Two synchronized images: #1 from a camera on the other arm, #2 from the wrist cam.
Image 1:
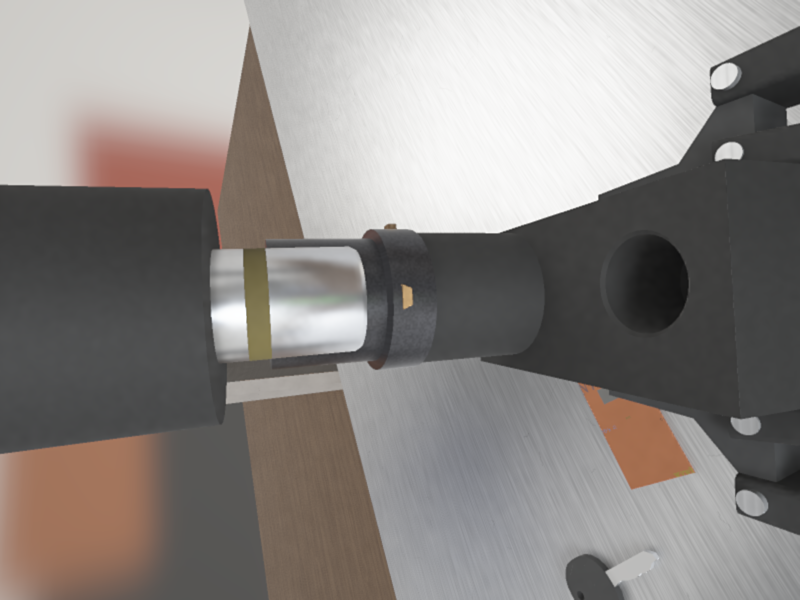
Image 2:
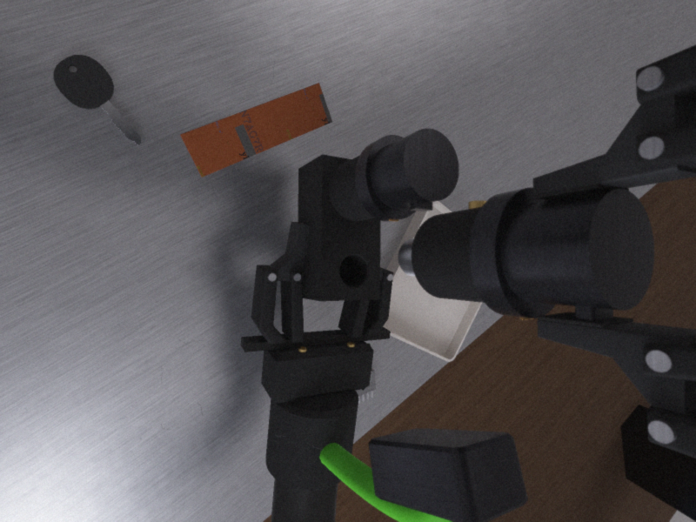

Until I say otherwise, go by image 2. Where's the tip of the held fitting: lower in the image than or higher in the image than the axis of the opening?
higher

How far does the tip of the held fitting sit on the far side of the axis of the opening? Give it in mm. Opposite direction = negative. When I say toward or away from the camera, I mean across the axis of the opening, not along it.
-0.1

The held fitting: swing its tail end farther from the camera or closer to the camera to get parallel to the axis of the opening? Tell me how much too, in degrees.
0.8° farther

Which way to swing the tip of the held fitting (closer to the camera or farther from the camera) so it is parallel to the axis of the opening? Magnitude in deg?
0.8° closer
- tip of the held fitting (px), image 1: [355, 298]
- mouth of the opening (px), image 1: [639, 284]
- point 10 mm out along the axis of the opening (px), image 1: [595, 286]
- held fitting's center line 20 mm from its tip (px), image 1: [223, 306]
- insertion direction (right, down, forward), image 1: [0.95, -0.04, 0.30]
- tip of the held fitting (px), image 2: [412, 257]
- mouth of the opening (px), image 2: [354, 270]
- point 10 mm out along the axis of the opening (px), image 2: [363, 271]
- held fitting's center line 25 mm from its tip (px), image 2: [452, 256]
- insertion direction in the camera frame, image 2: [-0.49, 0.02, 0.87]
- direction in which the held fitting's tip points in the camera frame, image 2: [-0.48, 0.02, 0.88]
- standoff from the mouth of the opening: 52.1 mm
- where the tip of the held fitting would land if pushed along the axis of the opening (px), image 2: [354, 259]
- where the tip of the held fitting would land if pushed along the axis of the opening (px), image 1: [613, 287]
